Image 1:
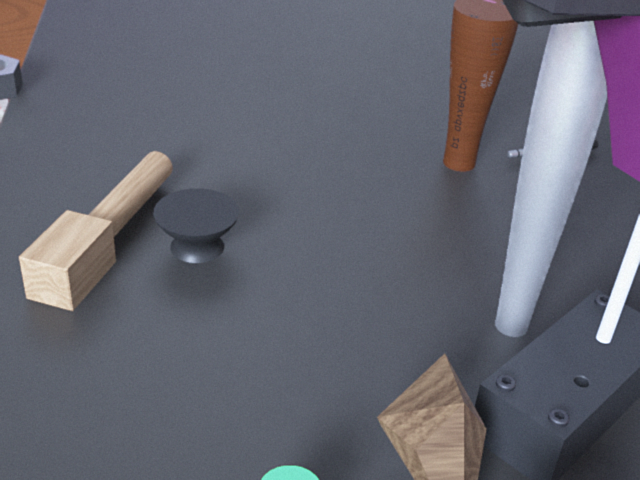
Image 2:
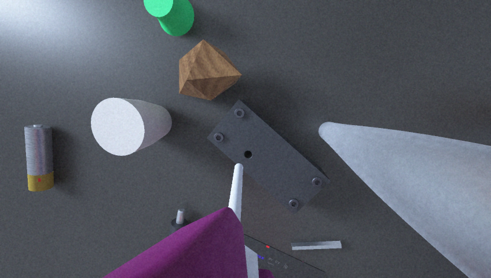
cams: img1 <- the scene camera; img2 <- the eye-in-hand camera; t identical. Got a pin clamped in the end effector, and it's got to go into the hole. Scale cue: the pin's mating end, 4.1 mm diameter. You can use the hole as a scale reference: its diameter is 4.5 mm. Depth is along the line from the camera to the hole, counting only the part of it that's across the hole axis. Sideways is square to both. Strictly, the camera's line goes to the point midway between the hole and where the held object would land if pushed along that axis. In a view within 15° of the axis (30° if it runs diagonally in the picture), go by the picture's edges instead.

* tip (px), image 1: (603, 338)
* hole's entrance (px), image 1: (581, 381)
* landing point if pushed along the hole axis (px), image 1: (586, 386)
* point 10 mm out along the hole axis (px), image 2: (246, 159)
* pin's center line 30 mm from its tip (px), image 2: (235, 201)
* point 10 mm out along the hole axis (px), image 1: (589, 357)
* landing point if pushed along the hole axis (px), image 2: (244, 156)
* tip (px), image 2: (238, 167)
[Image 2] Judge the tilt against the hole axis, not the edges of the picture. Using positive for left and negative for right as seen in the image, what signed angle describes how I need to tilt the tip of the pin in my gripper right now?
-8°
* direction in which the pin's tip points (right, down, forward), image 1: [-0.13, 0.87, 0.48]
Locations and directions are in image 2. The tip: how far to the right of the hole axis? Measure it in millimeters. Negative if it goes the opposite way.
-2
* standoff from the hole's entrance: 20 mm
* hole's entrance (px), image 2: (248, 154)
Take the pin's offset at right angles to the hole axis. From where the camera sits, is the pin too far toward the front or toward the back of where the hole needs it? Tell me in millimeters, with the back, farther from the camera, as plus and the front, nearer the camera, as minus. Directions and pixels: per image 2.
+2 mm
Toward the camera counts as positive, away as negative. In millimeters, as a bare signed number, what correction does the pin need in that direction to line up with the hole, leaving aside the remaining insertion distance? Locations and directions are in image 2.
2
